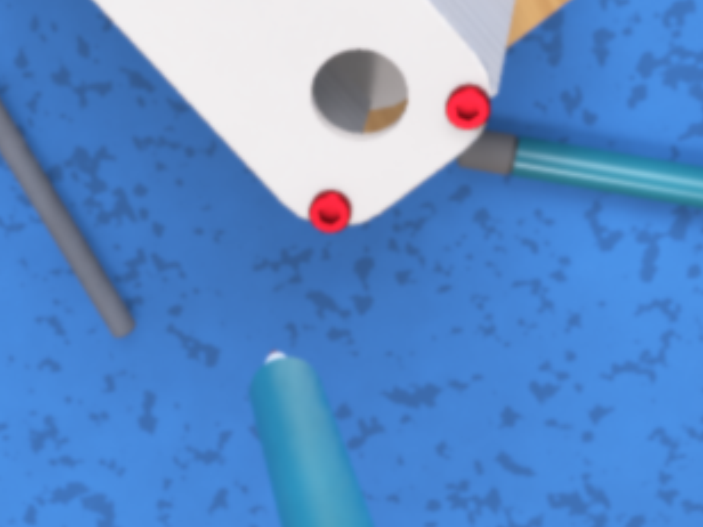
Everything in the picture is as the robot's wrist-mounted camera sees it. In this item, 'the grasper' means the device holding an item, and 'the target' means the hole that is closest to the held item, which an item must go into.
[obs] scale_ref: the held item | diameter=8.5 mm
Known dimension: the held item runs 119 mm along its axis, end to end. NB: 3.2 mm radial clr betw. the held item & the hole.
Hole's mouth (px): (359, 95)
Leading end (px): (273, 353)
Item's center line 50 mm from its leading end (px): (311, 476)
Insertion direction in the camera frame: [0.24, -0.60, 0.76]
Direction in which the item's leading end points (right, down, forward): [0.02, -0.37, 0.93]
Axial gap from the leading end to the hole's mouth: 78.8 mm
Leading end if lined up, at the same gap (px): (277, 358)
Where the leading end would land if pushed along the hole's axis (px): (355, 91)
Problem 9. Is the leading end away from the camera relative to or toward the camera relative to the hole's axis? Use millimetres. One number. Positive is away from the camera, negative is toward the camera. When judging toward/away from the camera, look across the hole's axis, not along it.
-0.5
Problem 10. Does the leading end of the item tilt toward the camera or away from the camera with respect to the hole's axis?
Away
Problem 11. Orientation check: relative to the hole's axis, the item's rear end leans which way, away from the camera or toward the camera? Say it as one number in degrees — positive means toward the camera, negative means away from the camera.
19
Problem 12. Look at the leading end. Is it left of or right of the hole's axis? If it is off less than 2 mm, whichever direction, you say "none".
none
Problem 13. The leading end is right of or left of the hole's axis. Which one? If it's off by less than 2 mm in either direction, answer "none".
none
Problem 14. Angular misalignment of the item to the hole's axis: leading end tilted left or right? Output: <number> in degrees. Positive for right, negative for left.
-9
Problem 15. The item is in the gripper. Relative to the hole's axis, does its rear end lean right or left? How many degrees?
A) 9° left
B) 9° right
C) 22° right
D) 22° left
B
